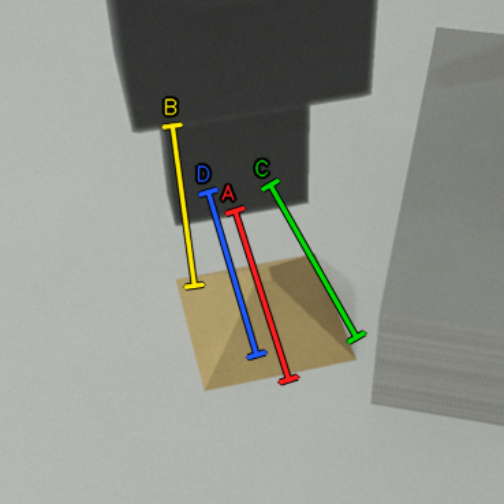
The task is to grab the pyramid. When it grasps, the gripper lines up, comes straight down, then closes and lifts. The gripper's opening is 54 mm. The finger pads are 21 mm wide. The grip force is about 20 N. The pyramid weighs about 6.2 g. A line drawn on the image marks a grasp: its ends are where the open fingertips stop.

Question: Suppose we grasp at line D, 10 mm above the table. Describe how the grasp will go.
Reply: It slips out of the fingers as they lift.
